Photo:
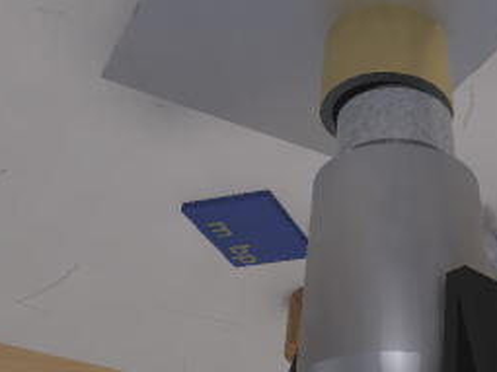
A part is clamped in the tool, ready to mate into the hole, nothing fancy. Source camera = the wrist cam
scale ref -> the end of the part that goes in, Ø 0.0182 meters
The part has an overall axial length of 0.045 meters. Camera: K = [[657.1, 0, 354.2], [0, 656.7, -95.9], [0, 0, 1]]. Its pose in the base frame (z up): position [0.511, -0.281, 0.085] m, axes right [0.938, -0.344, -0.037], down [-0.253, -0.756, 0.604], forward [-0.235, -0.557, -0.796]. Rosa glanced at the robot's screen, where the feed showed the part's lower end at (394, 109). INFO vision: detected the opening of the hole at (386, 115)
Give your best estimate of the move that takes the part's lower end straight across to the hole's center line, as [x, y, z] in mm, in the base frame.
[-3.1, -5.0, 0.0]

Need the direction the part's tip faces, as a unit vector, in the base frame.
[0.00, 0.00, -1.00]

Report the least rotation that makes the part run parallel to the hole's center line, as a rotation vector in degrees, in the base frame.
[0, 0, 0]

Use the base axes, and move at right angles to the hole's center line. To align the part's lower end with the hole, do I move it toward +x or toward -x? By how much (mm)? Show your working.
Move to the right ≈ -1.4 mm, along [0.95, -0.31, 0.00]
Move further from the camera ≈ 5.7 mm, along [-0.31, -0.95, 0.00]
x: -1.4 × 0.95 + 5.7 × -0.31 = -3.1 mm
So: -x, 3.1 mm

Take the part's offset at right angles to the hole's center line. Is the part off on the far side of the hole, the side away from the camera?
No

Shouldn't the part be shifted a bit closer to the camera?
No
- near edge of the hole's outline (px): (385, 80)
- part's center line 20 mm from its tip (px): (396, 232)
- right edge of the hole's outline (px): (440, 115)
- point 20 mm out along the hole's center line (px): (386, 232)
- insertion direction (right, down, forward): [0.04, -0.60, 0.80]
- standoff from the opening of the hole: 2.8 mm
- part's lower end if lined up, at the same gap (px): (386, 129)
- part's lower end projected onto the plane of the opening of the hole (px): (394, 94)
